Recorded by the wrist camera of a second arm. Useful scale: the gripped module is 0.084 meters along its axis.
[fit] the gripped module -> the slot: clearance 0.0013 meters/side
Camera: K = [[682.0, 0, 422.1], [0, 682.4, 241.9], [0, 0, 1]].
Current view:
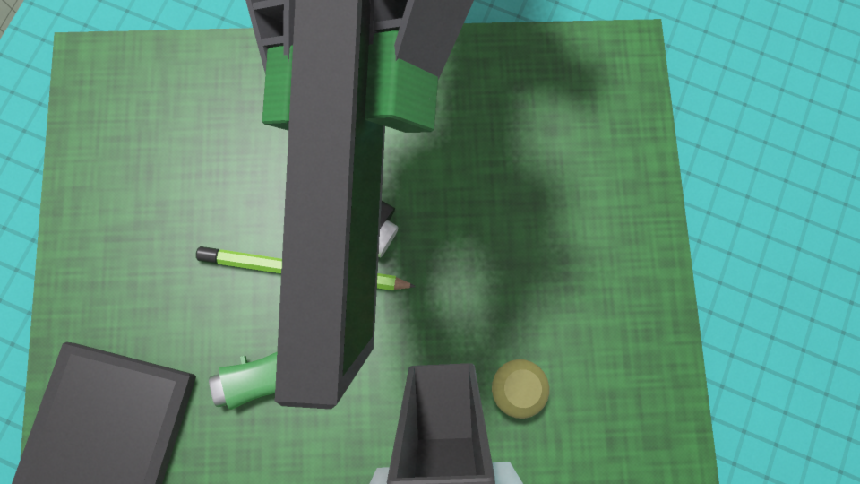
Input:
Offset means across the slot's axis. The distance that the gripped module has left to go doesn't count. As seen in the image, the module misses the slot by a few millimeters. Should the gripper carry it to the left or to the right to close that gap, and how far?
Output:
To the right, 23 mm

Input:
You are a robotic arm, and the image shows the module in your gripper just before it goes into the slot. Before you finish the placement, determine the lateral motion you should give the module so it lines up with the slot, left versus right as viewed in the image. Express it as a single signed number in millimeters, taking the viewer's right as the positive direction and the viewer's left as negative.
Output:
+23 mm

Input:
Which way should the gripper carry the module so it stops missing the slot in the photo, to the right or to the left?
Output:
It should carry it to the right.

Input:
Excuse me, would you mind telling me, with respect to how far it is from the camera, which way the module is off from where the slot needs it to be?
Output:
Too far from the camera

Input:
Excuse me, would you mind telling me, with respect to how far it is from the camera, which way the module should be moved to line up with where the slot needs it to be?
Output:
Nearer the camera

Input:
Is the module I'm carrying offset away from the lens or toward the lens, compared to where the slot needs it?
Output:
It's offset away from the lens.

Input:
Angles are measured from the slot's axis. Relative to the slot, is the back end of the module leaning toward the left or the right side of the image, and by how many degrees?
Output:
Toward the right side, 6.1 degrees

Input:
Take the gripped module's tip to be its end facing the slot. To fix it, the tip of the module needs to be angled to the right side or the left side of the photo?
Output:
It needs to be angled to the right side.

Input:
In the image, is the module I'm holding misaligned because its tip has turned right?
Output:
No

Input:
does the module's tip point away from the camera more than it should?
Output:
no

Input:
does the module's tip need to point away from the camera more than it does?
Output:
yes
